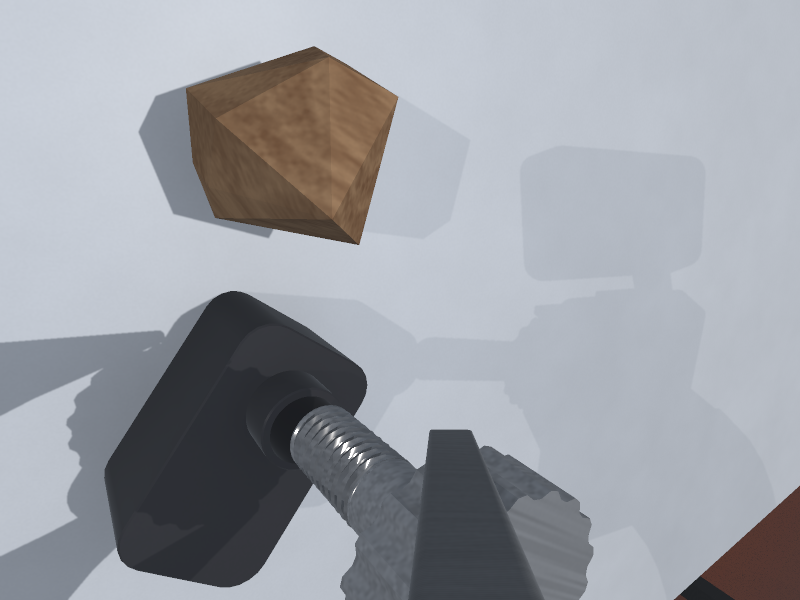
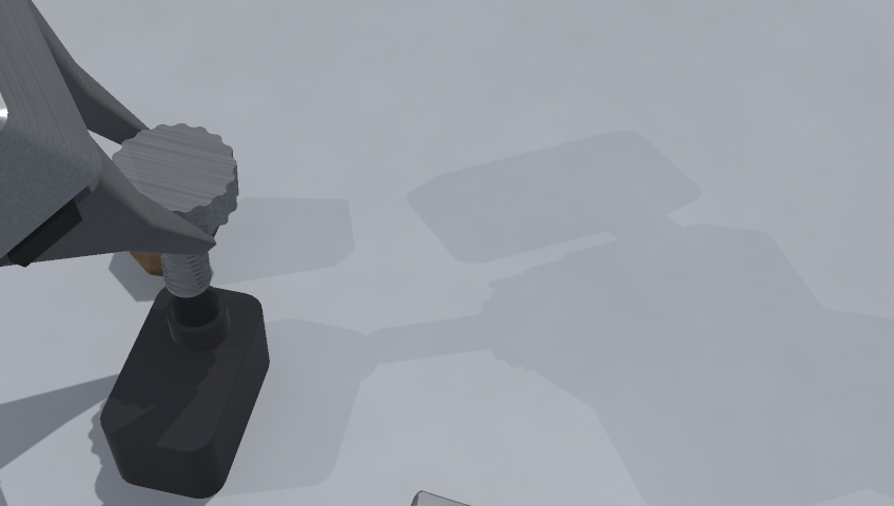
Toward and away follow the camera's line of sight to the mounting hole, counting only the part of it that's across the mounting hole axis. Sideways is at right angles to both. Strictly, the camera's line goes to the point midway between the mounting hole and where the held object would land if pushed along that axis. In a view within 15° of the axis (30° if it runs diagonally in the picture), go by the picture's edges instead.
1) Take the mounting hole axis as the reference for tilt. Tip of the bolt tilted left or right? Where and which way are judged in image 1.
Left
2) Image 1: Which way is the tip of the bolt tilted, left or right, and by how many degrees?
Left, 2.1 degrees
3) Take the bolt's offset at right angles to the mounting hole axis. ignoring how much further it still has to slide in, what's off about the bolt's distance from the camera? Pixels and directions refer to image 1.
it's too close
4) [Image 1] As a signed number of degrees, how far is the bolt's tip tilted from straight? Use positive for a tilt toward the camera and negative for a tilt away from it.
+2.5°
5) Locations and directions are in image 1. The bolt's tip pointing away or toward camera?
toward
